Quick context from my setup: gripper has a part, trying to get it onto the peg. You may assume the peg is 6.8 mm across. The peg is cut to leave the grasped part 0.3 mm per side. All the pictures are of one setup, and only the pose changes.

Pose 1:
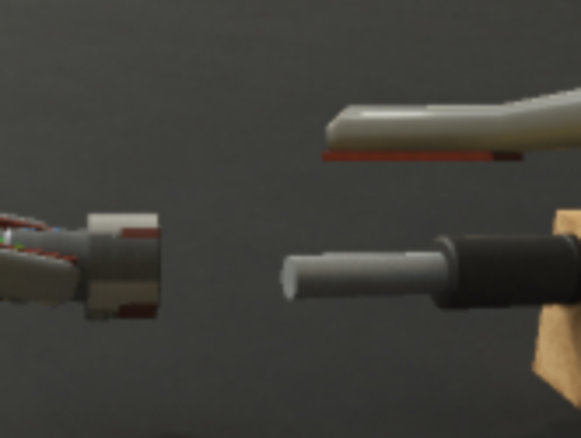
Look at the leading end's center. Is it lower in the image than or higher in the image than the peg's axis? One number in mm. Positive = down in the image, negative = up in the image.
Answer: -2.2

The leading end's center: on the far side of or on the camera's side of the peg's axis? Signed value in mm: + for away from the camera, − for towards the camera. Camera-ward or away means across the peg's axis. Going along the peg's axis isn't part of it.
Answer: -0.8

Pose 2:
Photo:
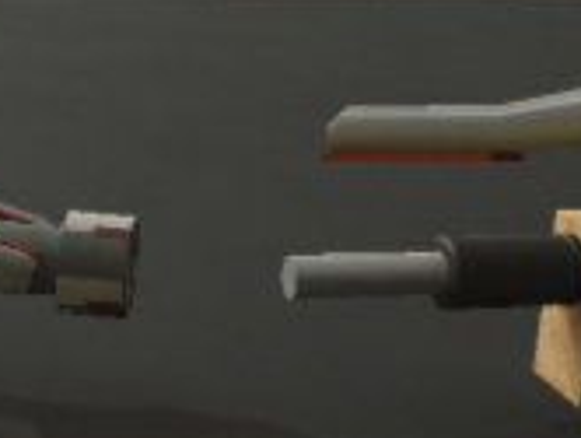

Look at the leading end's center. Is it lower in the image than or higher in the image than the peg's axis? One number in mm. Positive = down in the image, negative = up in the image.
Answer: -2.2

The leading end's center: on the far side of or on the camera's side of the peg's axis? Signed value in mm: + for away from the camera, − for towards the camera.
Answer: 6.0

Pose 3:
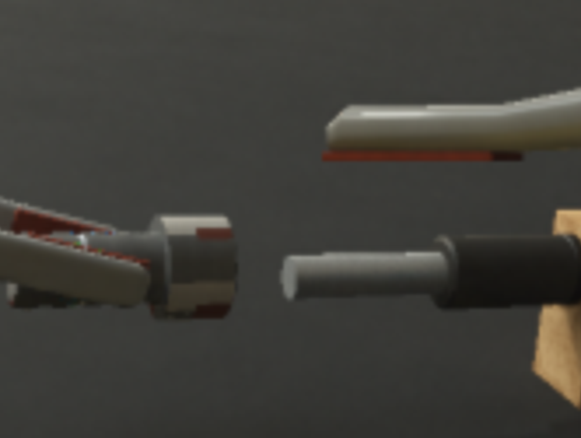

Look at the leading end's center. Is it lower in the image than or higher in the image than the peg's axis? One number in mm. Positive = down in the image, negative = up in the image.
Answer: -2.0

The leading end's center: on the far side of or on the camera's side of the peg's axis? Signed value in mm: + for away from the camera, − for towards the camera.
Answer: -1.7

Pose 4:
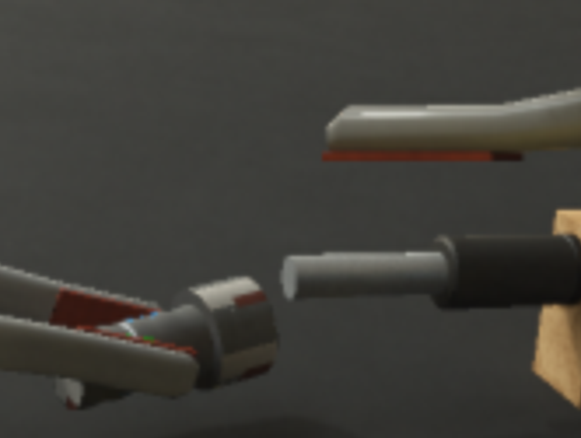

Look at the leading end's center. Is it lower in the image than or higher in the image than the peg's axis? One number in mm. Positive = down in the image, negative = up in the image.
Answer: 7.2

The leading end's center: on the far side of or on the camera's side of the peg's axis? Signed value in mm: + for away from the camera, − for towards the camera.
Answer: 2.8

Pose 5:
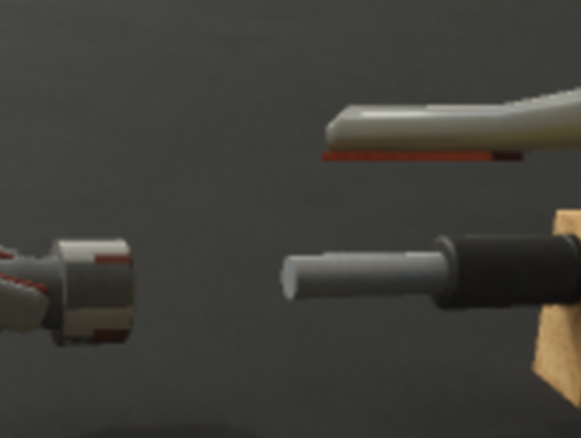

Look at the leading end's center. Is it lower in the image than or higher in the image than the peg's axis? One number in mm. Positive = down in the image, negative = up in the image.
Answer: 1.3

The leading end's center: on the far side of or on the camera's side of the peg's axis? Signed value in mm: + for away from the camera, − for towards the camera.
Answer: 4.4

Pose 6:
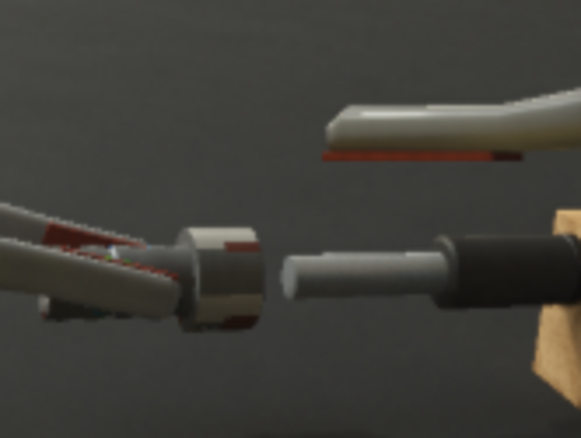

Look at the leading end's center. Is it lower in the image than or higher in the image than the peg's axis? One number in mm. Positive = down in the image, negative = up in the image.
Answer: 0.0

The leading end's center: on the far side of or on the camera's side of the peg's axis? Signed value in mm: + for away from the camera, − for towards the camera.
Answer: 0.0

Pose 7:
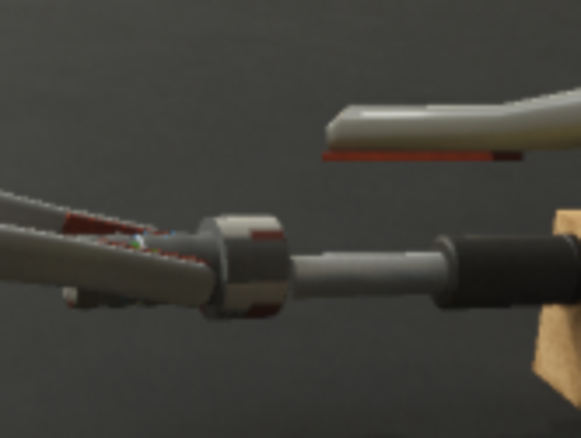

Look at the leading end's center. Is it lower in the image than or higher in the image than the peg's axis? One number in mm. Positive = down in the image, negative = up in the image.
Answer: -1.7

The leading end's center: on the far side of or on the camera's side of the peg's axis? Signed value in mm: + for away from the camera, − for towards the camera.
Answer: -1.0

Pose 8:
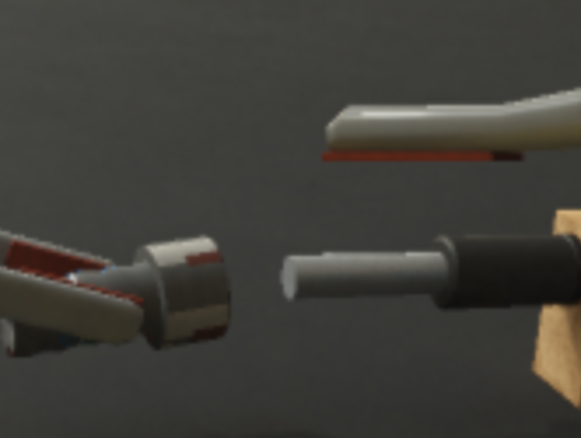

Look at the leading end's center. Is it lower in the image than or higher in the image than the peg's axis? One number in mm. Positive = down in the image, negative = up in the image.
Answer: 1.2

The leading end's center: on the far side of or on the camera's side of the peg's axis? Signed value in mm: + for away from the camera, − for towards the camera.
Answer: 0.5
